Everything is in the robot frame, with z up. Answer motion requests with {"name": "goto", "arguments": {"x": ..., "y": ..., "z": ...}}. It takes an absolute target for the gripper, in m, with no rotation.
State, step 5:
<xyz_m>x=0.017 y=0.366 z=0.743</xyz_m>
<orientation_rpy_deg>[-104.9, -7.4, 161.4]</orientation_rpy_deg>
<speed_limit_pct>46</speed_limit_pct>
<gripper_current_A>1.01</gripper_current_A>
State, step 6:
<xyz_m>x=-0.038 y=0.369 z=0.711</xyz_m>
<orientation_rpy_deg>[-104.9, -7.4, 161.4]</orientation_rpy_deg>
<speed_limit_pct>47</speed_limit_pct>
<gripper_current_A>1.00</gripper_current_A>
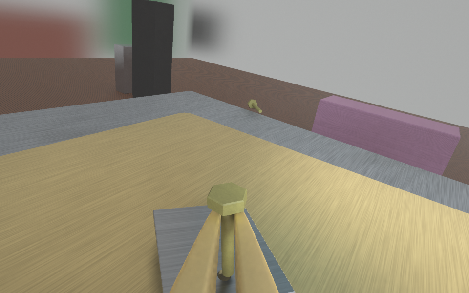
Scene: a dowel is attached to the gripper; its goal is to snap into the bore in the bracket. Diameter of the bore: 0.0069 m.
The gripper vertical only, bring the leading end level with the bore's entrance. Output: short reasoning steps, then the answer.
Now at x=-0.038 y=0.369 z=0.711
Move by x=0.000 y=0.000 z=-0.002
x: -0.038 + 0.000 = -0.038
y: 0.369 + 0.000 = 0.369
z: 0.711 - 0.002 = 0.709
Answer: {"name": "goto", "arguments": {"x": -0.038, "y": 0.369, "z": 0.709}}
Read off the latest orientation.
[-104.9, -7.4, 161.4]
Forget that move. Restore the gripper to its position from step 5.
{"name": "goto", "arguments": {"x": 0.017, "y": 0.366, "z": 0.743}}
